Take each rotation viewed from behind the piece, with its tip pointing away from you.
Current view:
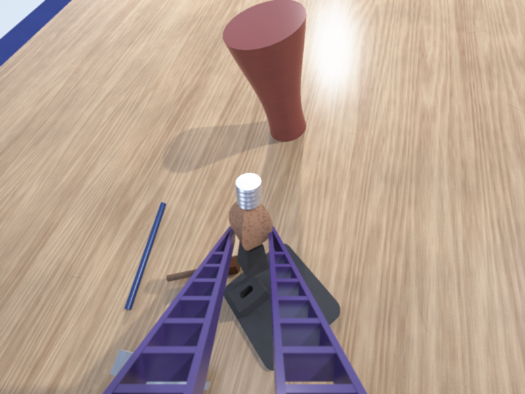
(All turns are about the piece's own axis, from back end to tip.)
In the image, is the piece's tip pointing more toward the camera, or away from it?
away
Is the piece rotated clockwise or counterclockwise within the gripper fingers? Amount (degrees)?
29.6° counterclockwise
